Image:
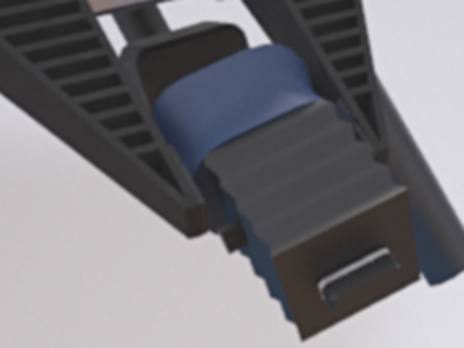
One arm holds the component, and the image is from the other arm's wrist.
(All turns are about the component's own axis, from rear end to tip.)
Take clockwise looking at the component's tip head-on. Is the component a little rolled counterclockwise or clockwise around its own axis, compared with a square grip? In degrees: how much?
11° counterclockwise
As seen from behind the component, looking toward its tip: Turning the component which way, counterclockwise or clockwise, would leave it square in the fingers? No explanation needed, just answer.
counterclockwise
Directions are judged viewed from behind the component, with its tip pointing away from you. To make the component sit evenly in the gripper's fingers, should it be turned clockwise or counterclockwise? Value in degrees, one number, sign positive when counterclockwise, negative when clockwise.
11
